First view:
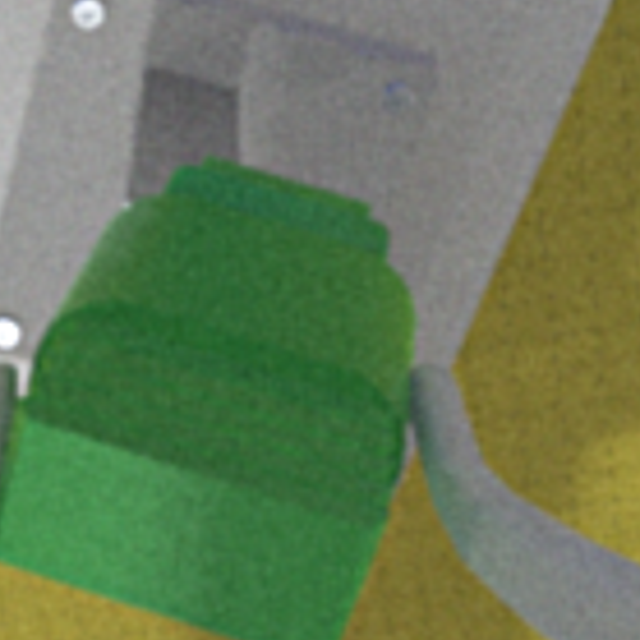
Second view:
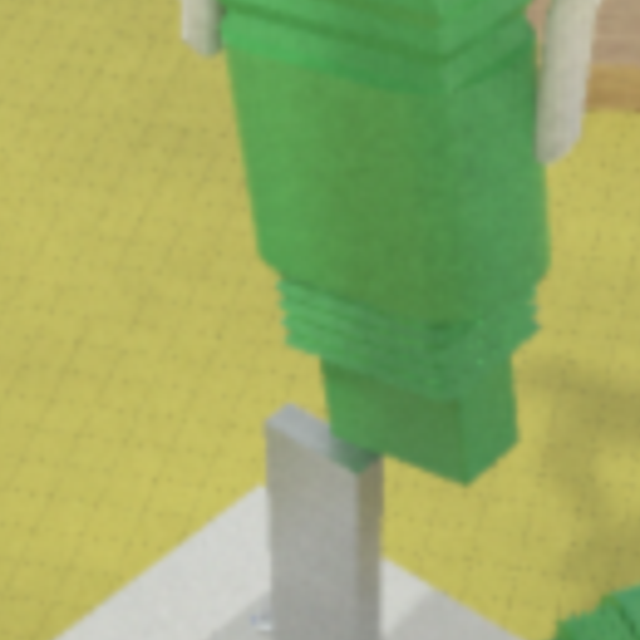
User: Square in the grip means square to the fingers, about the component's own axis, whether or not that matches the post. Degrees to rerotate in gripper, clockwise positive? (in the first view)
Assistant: -14°
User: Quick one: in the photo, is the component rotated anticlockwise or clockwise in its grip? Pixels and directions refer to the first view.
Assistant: It's rotated clockwise in its grip.
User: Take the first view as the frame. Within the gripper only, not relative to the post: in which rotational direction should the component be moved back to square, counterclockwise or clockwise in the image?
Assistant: Counterclockwise
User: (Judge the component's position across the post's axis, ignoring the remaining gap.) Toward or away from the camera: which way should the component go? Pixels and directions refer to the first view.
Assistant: Away from the camera
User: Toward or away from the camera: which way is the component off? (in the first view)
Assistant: Toward the camera
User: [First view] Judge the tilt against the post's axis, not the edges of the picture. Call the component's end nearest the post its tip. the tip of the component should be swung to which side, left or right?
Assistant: left
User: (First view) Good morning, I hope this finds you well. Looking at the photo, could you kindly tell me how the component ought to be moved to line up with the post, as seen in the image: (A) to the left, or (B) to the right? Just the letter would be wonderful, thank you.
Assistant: A
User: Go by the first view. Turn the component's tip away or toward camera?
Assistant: toward
